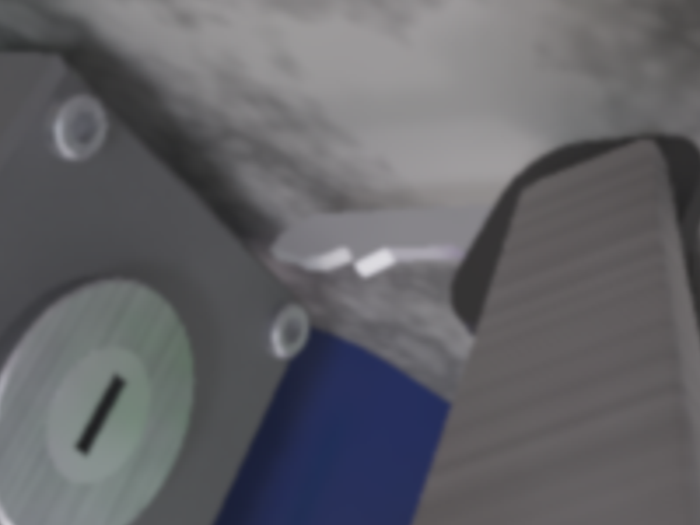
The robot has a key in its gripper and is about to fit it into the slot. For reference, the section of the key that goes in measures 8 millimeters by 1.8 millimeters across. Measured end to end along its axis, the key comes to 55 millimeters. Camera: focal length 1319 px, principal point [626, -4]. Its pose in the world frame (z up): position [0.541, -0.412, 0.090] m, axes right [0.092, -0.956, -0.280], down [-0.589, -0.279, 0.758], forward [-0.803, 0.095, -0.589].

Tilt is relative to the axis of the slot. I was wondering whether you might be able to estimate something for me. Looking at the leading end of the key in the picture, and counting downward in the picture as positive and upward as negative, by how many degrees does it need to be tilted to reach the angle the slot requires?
-5°

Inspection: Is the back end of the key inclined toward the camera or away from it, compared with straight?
The back end is inclined 11° toward the camera.

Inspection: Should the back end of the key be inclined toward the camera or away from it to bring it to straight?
The back end should be inclined 11° away from the camera.

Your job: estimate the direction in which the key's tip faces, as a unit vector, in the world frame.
[-0.60, 0.80, 0.01]

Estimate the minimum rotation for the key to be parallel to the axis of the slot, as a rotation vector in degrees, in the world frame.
[0, 0, -12]

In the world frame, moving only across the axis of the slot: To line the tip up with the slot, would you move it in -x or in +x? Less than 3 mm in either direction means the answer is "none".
none

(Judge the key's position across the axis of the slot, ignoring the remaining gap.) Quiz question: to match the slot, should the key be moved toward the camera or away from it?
Toward it

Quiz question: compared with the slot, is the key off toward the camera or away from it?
Away from it

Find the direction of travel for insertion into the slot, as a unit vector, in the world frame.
[-0.42, 0.91, 0.00]

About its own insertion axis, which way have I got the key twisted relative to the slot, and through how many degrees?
Clockwise, through 11 degrees.

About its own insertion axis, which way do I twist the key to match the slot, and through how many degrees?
Counterclockwise, through 11 degrees.
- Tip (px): [280, 247]
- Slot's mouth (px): [100, 414]
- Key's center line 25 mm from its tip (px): [444, 240]
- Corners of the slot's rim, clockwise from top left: [114, 372], [127, 381], [86, 457], [73, 448]
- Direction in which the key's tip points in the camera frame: [-0.82, 0.13, 0.55]
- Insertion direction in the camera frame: [-0.91, -0.01, 0.42]
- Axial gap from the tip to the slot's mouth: 11.2 mm
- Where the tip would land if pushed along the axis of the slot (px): [204, 238]
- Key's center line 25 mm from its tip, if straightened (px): [468, 267]
